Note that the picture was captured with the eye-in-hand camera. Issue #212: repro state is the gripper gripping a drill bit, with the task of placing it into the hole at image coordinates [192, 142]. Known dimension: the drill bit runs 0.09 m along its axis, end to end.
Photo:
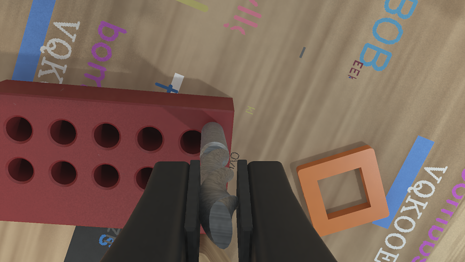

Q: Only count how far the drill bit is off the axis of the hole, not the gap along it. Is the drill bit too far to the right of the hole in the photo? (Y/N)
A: Y
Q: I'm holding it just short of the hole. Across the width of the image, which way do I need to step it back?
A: To the left.
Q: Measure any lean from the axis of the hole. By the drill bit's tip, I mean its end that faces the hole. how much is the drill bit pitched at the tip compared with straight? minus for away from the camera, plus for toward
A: -7°
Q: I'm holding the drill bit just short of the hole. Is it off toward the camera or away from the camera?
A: It's off toward the camera.
